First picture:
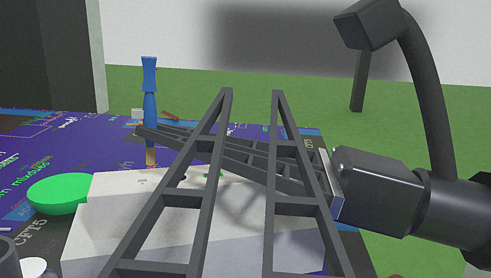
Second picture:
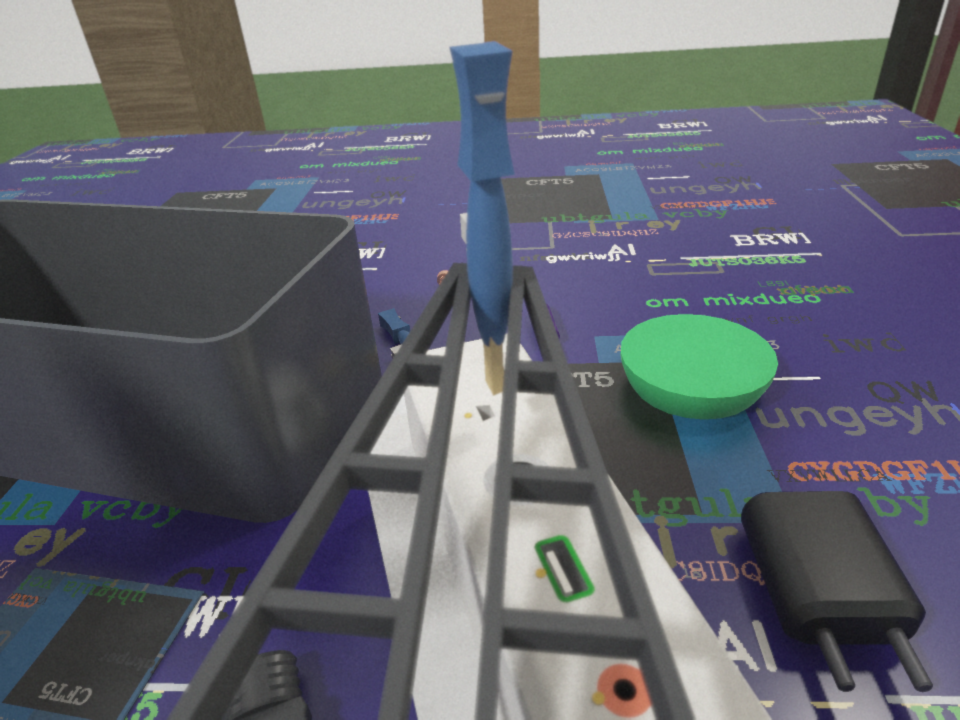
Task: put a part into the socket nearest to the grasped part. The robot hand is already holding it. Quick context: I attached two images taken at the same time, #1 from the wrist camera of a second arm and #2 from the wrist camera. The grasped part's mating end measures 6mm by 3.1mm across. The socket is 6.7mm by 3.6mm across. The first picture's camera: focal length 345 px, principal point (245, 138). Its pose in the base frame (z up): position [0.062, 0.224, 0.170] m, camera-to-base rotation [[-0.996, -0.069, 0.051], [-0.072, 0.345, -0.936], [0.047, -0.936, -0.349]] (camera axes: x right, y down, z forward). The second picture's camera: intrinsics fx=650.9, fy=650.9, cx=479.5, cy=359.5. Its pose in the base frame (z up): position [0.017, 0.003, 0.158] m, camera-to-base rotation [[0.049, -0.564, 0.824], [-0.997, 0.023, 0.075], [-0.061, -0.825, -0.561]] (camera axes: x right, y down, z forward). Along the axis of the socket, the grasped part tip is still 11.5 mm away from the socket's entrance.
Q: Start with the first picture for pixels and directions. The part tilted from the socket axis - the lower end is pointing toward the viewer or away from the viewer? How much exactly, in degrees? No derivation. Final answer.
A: 0 degrees
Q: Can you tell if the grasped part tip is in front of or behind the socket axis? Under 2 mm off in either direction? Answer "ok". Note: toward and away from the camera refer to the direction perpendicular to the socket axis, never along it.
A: ok
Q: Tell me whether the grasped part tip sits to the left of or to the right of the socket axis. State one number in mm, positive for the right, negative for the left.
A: 6
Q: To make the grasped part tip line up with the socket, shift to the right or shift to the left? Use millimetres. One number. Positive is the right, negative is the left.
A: -6
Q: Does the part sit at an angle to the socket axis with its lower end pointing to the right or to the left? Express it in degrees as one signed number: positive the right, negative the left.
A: -2
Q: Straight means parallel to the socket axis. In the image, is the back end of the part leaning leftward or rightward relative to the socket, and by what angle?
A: Rightward, 2°
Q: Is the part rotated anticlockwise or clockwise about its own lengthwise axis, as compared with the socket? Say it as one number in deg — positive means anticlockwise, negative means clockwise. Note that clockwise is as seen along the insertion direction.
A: 0
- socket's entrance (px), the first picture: (142, 180)
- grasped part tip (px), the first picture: (150, 164)
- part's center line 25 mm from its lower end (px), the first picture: (149, 130)
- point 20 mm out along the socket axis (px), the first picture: (140, 154)
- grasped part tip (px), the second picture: (495, 387)
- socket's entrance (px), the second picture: (485, 412)
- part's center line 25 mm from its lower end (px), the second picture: (491, 294)
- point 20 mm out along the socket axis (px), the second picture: (481, 345)
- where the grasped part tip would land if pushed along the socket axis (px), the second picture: (497, 425)
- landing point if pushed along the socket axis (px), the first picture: (151, 179)
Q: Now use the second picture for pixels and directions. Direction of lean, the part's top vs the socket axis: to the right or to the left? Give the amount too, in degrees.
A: 1 degree right
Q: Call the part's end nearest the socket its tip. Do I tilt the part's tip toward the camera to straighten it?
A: Yes.
